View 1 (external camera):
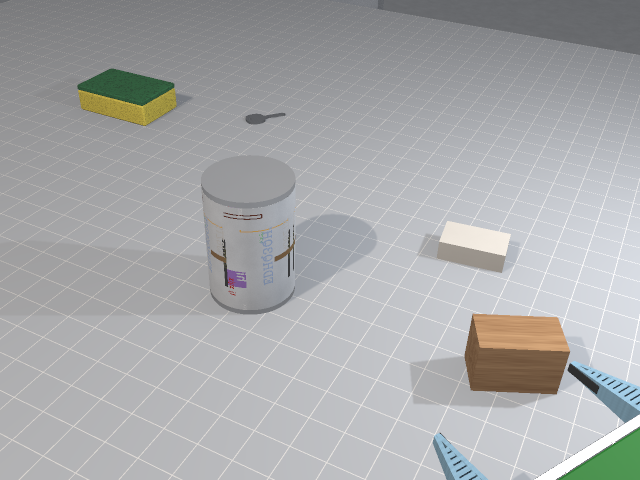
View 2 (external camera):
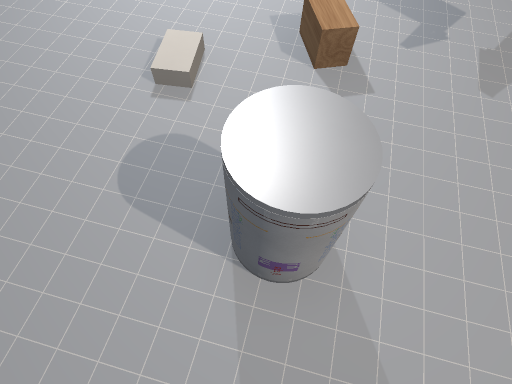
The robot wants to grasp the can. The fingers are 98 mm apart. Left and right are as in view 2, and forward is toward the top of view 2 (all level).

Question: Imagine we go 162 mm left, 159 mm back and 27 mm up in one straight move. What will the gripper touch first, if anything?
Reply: Nothing
